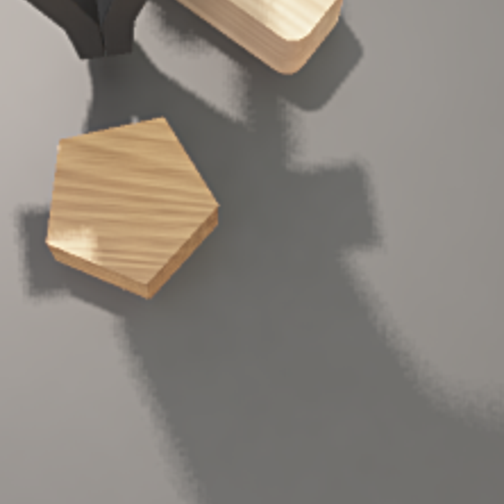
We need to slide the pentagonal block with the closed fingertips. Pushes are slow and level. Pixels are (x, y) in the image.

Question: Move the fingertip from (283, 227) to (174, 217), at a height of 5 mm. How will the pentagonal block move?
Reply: It slides along with almost no turn.
